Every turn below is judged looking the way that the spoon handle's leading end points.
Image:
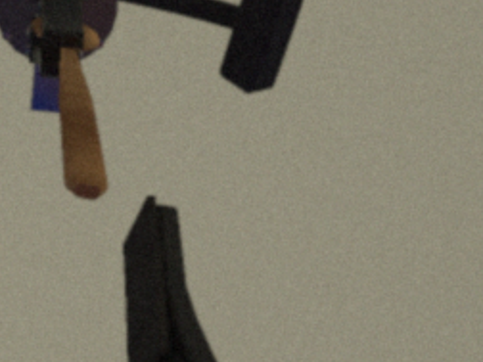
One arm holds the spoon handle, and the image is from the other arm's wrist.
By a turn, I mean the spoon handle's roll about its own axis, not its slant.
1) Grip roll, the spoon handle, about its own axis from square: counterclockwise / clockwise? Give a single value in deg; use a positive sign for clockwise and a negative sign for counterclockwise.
-7.8

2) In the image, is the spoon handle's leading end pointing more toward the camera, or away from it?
Toward
